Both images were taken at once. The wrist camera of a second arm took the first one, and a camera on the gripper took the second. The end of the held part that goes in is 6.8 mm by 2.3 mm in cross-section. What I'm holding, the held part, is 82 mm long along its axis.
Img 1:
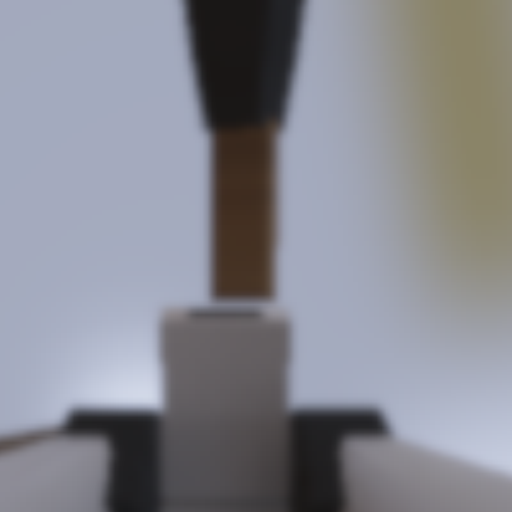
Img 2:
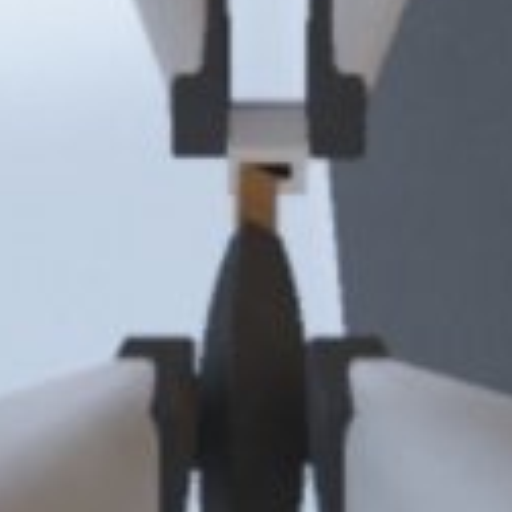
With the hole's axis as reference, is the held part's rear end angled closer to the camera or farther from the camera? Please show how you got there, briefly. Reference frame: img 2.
If it were straight, the held part would be seen about 22° from end-on
It's seen about 34° from end-on
Its rear end leans 34 - 22 = 12° farther from the camera, so its leading end points closer to the camera
Answer: Farther

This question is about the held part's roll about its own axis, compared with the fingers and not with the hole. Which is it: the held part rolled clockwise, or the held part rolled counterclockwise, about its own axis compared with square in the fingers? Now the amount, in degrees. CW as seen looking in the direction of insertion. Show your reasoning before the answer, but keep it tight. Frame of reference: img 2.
Across its leading end, its midline runs from (238, 164) to (275, 183)
Square in the fingers, that would run from (234, 174) to (278, 174)
So it's rolled about 31° clockwise
Answer: Clockwise, 31 degrees

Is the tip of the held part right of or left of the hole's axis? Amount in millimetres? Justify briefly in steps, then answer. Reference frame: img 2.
Leading end at (256, 174), hole at (267, 171)
Gap along the axis ≈ 1.1 mm
Pushed straight in, it lands at (256, 171)
Its miss has a component of 11.1 px left
Scale that way ≈ 6.36 px/mm
Offset = 11.1 / 6.36 = 1.7 mm
Answer: Left, 1.7 mm

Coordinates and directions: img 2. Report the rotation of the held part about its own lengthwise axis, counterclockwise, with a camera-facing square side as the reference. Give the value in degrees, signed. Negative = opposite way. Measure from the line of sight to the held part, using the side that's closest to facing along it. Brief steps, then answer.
Across its leading end, its midline runs from (238, 164) to (275, 183)
Square to the camera, that would run from (234, 173) to (278, 174)
So it's rolled about 31° clockwise
Answer: -31

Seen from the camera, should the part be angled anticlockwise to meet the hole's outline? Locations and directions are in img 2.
Yes
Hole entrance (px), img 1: (225, 313)
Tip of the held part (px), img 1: (243, 301)
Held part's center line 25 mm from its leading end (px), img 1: (244, 46)
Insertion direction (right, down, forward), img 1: [0.00, 0.98, 0.19]
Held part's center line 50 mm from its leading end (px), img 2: (252, 396)
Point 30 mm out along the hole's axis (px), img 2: (268, 253)
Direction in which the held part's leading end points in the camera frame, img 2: [0.02, -0.62, 0.79]
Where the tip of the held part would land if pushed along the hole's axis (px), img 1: (243, 313)
